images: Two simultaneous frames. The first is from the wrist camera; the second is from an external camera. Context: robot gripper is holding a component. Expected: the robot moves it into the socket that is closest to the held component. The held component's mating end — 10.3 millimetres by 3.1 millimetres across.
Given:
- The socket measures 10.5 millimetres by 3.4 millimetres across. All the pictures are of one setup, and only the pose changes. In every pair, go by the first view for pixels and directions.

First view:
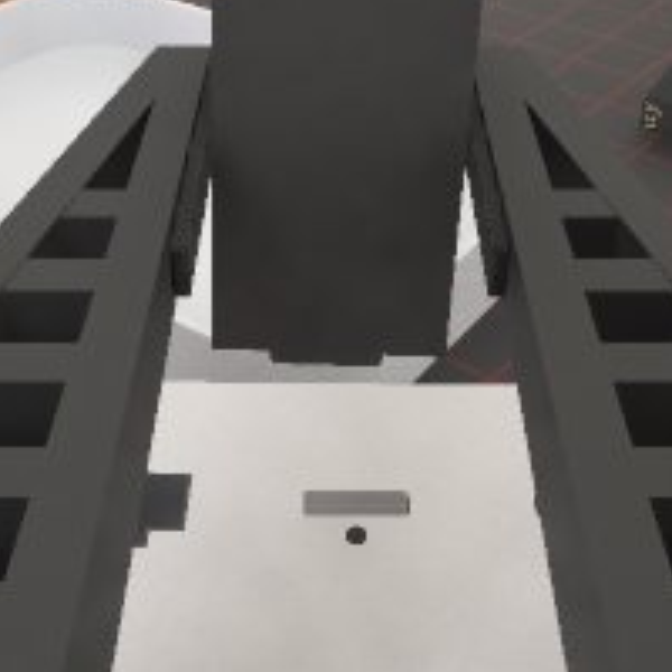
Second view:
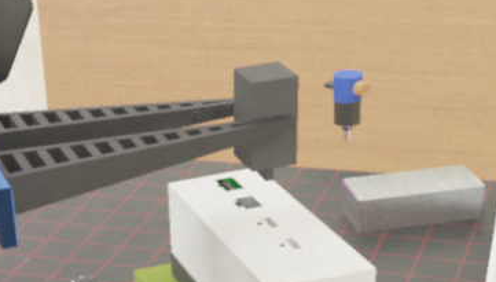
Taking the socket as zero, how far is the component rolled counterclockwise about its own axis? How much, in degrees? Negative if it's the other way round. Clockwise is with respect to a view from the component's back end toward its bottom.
0.0
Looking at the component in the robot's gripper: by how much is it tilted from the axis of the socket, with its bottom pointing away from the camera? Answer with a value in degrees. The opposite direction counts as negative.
-0.5
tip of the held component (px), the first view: (325, 354)
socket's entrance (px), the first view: (355, 502)
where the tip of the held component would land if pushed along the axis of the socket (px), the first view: (324, 508)
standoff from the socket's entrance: 18.6 mm

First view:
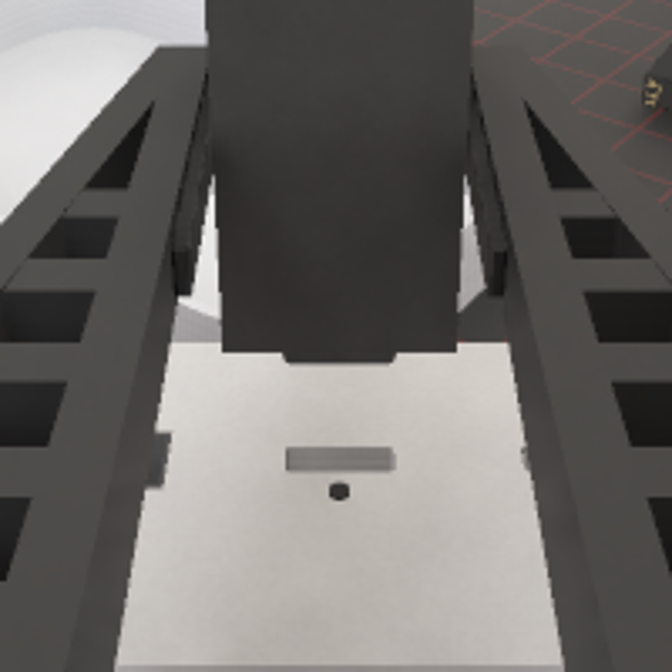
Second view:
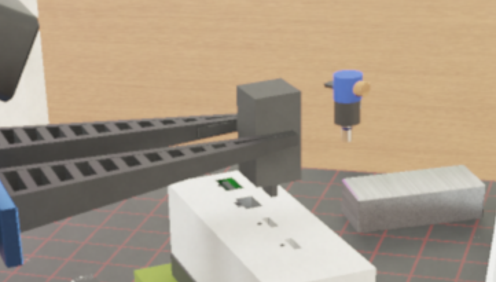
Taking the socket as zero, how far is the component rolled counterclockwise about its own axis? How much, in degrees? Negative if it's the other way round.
0.0
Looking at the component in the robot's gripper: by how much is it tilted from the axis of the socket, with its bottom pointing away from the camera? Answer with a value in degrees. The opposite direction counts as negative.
0.0
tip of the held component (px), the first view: (339, 353)
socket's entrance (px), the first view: (339, 459)
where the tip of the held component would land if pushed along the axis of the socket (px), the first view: (339, 459)
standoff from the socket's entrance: 12.6 mm

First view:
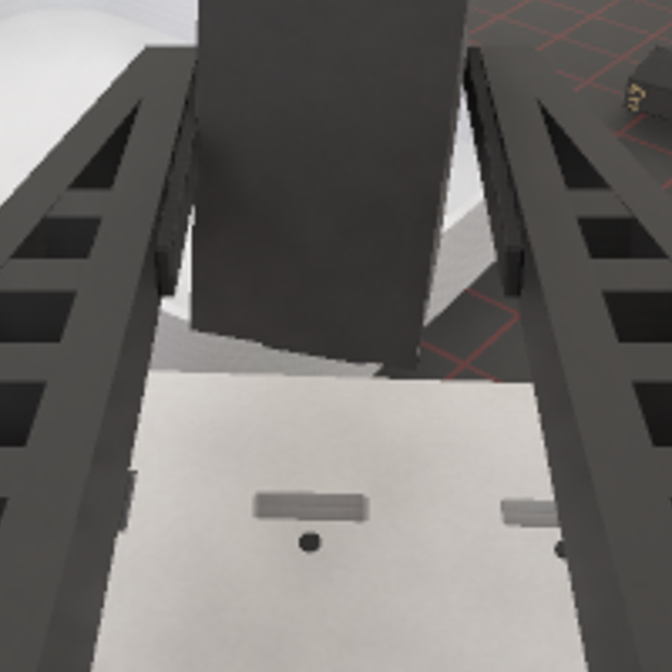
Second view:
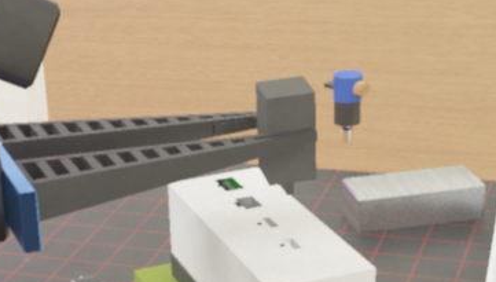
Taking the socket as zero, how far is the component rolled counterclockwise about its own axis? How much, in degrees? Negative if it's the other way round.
-9.9
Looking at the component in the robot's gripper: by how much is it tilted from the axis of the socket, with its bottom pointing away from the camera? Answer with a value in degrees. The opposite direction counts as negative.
+1.9
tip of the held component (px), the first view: (316, 345)
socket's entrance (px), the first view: (311, 506)
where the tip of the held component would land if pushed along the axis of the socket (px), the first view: (312, 448)
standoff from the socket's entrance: 12.5 mm
